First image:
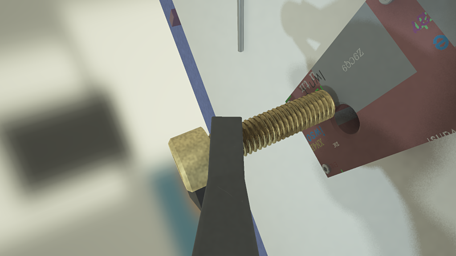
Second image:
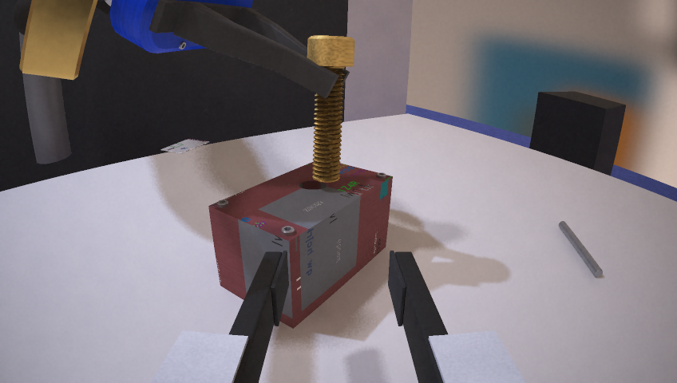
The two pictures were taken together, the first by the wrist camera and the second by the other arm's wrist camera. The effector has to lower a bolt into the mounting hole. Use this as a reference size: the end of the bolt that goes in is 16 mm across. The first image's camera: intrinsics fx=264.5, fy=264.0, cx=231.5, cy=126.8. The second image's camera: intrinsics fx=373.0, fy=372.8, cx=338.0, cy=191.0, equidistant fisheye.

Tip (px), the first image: (325, 103)
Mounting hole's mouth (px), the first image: (343, 120)
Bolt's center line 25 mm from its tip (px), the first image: (283, 121)
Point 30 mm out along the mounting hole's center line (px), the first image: (295, 141)
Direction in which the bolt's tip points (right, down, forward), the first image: [0.89, -0.36, 0.27]
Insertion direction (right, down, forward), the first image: [0.89, -0.34, 0.30]
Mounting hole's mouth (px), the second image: (312, 183)
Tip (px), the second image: (326, 178)
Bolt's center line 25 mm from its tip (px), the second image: (327, 135)
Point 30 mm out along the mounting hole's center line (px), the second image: (313, 134)
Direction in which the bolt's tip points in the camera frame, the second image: [-0.04, 0.93, 0.36]
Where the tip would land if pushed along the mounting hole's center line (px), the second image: (325, 188)
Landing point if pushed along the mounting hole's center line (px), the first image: (334, 99)
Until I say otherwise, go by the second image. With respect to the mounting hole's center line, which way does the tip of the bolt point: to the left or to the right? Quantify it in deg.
1 degree left
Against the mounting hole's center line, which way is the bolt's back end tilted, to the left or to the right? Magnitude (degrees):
1 degree right
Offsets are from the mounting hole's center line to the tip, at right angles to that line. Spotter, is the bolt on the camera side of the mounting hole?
Yes
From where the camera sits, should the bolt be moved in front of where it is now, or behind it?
behind
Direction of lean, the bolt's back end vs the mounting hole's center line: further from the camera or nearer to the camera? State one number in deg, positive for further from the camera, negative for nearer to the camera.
2
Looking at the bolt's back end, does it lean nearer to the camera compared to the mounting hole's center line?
No
